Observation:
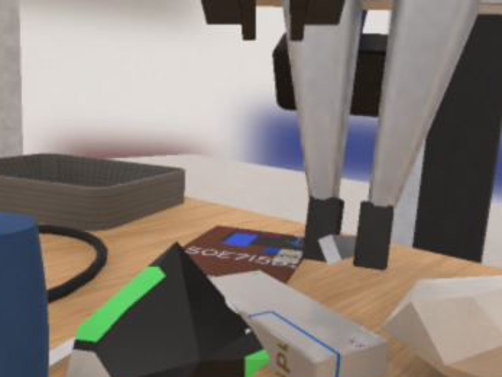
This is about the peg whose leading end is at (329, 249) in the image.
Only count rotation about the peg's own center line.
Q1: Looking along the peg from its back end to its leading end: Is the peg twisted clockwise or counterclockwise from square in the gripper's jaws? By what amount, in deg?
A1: Clockwise, 29°
